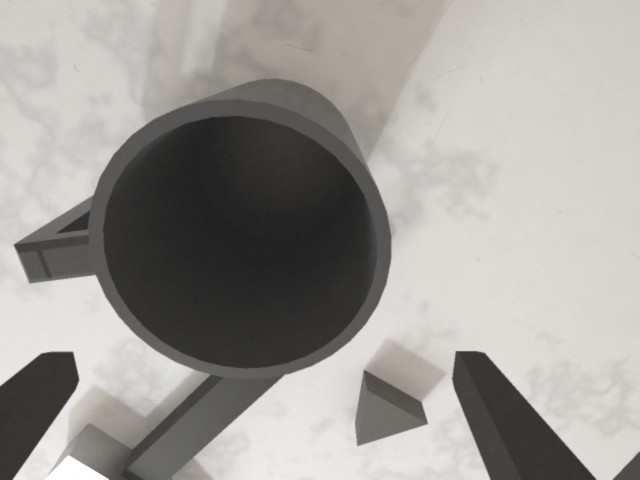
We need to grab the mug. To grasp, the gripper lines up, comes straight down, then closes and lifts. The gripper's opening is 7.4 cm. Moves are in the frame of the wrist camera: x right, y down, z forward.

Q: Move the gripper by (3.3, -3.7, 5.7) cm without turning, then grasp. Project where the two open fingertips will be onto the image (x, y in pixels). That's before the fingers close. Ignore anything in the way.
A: (274, 201) and (506, 202)

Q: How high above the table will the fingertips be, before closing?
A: 6.2 cm

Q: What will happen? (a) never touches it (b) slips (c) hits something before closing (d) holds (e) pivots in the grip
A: d

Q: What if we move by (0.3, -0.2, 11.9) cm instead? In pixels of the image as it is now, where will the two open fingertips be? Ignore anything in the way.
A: (220, 290) and (384, 290)

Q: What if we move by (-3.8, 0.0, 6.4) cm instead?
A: (62, 313) and (284, 313)

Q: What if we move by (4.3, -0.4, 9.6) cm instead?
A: (308, 290) and (492, 290)

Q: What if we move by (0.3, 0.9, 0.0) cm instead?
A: (93, 412) and (470, 411)
